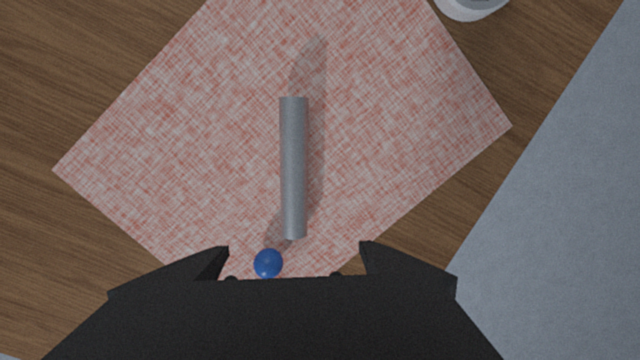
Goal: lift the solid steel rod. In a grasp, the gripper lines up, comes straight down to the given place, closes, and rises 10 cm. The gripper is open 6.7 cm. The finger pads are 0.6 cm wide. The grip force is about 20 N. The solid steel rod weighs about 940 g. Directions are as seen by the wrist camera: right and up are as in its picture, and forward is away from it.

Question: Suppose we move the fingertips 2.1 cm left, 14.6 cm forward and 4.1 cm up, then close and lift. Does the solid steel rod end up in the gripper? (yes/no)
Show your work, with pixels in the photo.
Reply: Open fingertips: (258, 175) and (319, 174)
Their height above the table: 2.5 cm
Way in: clear.
The fingers overlap it by 0.7 cm from their tips.
They meet a corner or a slope.
That's too steep for friction to hold.
Answer: no
